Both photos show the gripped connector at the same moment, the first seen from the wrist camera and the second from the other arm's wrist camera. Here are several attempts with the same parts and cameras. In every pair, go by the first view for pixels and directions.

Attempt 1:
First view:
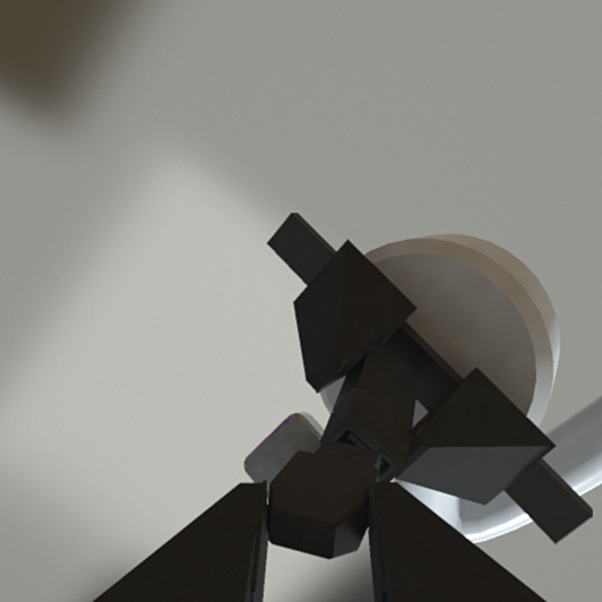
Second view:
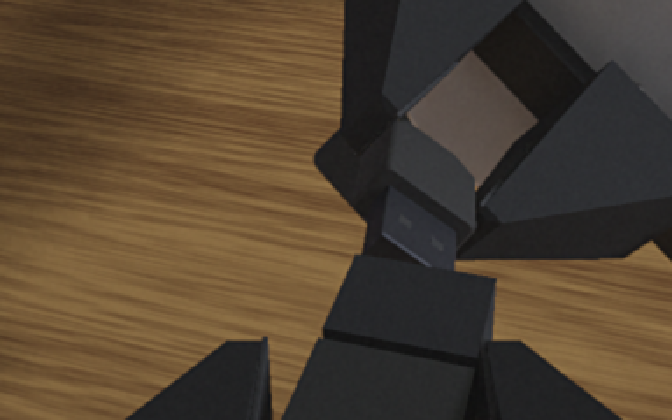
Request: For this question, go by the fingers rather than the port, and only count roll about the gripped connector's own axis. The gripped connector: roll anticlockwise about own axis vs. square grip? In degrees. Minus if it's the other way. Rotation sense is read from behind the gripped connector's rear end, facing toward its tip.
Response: -5.4

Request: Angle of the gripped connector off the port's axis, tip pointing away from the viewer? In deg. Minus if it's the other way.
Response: 7.9

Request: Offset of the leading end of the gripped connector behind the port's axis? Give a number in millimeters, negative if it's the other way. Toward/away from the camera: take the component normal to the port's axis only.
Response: -3.5

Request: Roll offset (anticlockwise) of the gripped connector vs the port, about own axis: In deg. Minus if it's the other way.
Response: 36.0

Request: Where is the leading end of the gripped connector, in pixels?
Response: (351, 455)

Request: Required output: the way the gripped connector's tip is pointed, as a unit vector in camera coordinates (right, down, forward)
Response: [0.29, -0.10, 0.95]

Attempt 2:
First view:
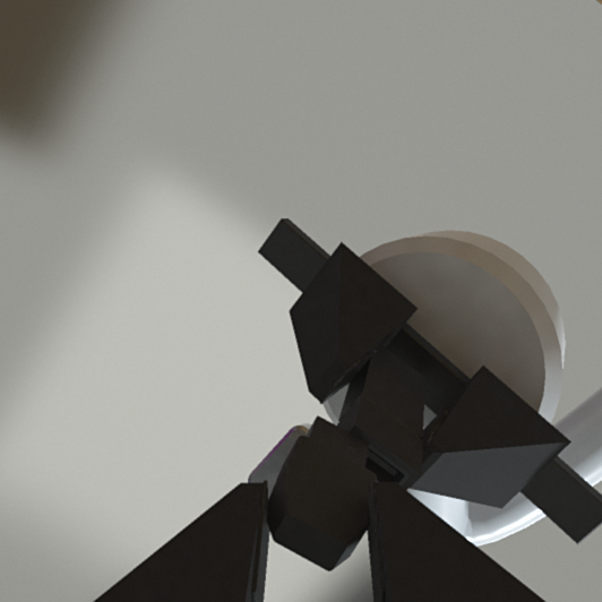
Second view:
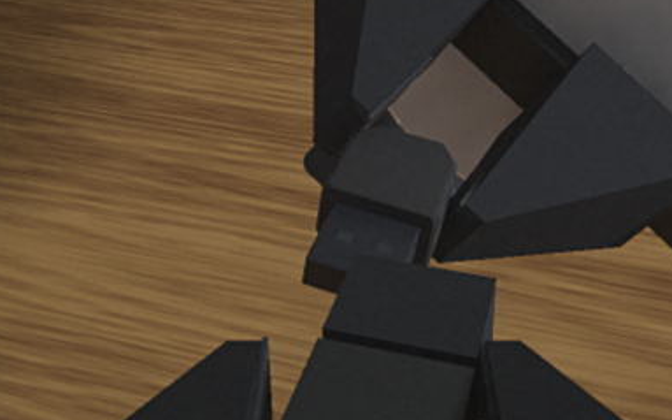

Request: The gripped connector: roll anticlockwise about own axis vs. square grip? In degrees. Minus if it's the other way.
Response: -26.3

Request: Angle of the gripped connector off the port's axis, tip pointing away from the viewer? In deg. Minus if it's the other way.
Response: 0.0

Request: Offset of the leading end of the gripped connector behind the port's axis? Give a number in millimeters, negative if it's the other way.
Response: -4.4

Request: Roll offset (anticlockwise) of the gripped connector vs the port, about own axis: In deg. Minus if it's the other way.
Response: 9.4

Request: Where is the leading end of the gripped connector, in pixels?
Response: (338, 436)

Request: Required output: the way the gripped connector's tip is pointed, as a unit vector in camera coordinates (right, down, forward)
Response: [0.17, -0.26, 0.95]

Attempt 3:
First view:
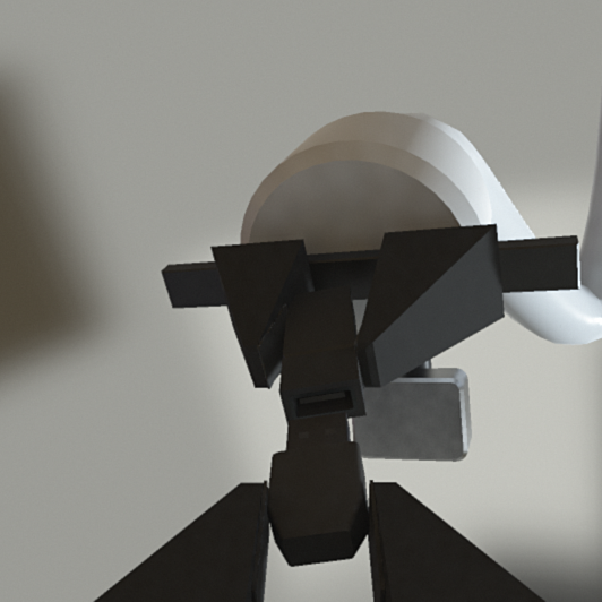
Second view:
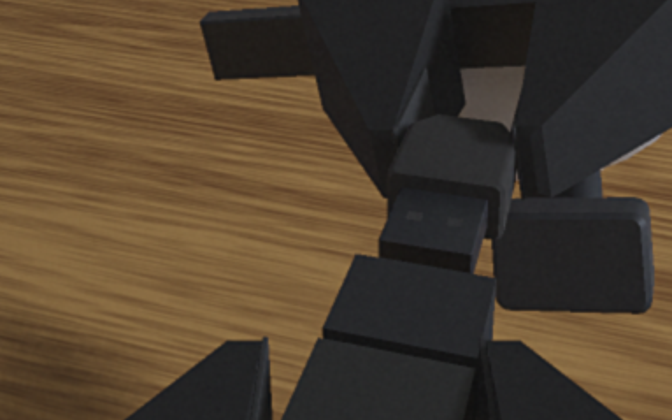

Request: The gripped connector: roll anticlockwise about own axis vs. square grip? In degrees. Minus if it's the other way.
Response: 10.1

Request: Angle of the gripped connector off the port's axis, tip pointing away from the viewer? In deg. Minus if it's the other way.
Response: 1.0

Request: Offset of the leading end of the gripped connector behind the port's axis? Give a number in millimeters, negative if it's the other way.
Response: 1.3

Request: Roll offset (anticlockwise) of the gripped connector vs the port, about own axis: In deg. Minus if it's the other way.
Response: -0.6

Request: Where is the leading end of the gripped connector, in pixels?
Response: (319, 424)

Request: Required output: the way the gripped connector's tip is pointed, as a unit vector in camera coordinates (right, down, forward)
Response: [0.00, -0.38, 0.93]

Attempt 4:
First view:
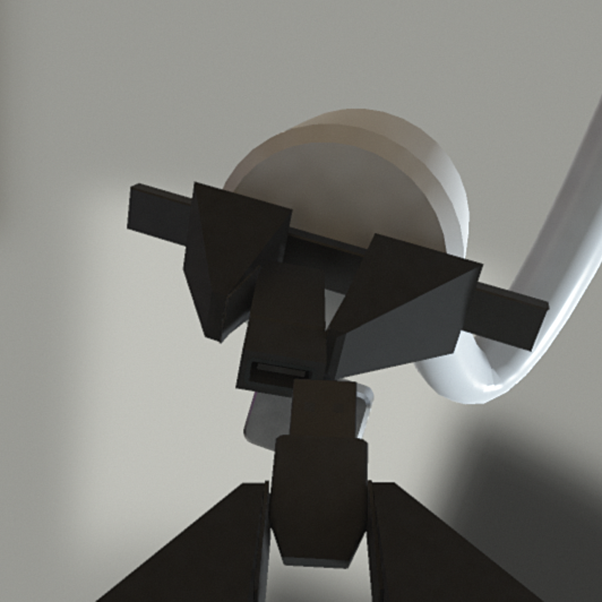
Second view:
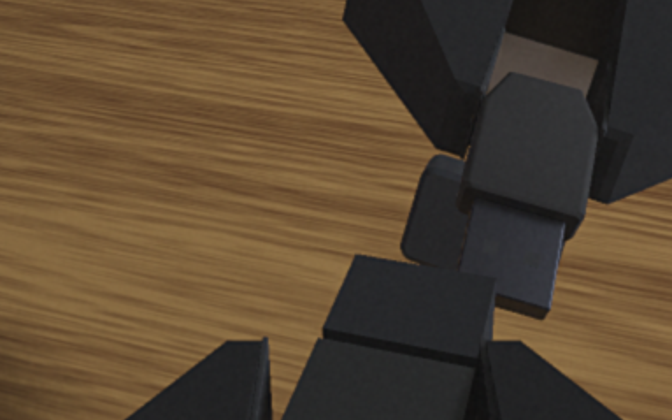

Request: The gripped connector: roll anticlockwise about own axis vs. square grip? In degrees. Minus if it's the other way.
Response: 0.9

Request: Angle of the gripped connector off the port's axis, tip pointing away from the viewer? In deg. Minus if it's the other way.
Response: -29.0

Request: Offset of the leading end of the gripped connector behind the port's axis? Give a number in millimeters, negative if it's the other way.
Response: -2.1

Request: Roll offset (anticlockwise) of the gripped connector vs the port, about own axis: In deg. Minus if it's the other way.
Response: 11.6

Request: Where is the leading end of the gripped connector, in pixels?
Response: (325, 384)

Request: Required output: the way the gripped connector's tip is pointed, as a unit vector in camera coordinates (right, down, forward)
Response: [0.05, -0.79, 0.61]

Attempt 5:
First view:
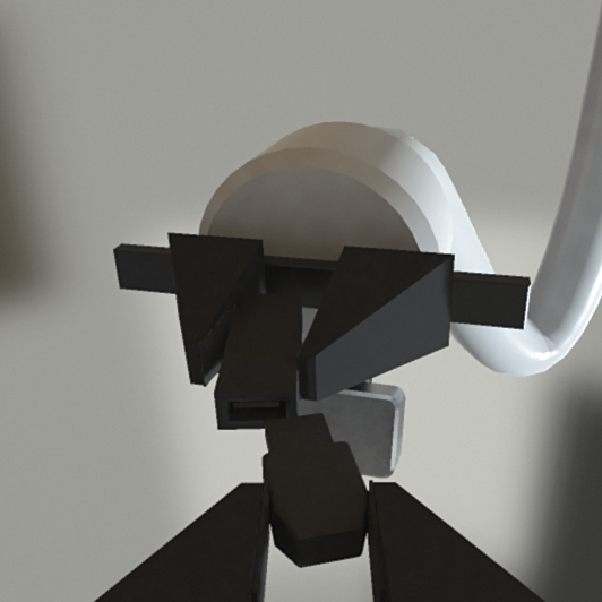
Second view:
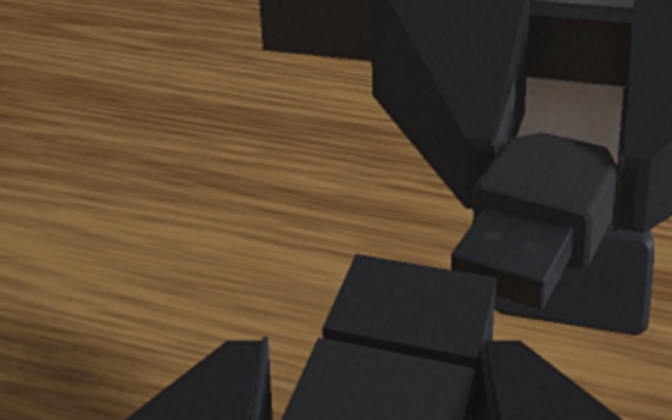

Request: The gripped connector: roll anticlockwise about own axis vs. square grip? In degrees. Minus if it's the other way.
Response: 0.1

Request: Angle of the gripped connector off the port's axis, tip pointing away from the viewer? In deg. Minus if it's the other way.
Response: 1.9

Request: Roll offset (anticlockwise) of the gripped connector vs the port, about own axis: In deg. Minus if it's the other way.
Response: -1.4

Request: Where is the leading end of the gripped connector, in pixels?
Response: (294, 425)

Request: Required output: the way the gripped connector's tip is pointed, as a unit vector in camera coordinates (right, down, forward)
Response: [-0.22, -0.38, 0.90]
